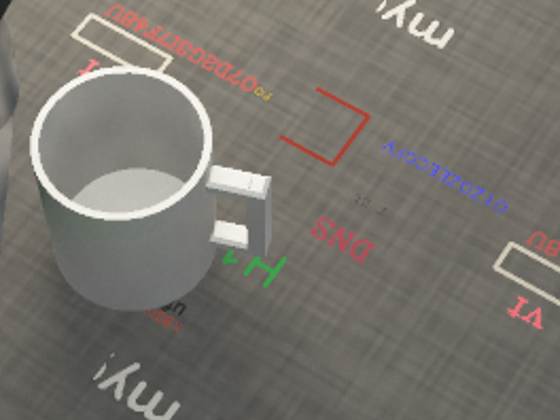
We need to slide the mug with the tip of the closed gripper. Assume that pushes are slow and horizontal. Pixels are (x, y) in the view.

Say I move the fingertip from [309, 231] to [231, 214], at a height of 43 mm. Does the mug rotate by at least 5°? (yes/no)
no
